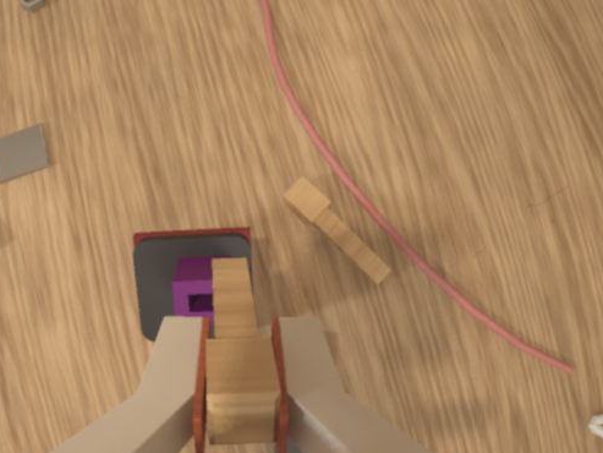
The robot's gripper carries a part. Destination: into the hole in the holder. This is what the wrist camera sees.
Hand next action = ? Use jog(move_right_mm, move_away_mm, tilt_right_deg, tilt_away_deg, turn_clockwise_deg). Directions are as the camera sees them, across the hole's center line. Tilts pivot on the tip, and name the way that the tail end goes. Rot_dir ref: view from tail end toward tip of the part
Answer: jog(-6.6, 16.7, -3, -9, -2)
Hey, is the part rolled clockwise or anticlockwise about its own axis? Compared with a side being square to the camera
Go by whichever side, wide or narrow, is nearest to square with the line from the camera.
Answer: Clockwise
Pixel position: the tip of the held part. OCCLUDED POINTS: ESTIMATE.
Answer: (229, 267)
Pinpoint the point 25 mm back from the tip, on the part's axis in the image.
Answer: (234, 322)
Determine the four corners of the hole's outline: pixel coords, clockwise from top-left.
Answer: (187, 294), (218, 293), (219, 311), (189, 312)
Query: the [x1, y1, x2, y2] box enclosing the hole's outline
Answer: [187, 293, 219, 312]
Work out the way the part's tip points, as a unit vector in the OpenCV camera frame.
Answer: [-0.06, -0.48, 0.88]
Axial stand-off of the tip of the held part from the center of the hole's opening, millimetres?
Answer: 16.5 mm
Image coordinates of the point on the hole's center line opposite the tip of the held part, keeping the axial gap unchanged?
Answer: (201, 326)
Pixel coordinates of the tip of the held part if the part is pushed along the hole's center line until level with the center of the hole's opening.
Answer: (228, 249)
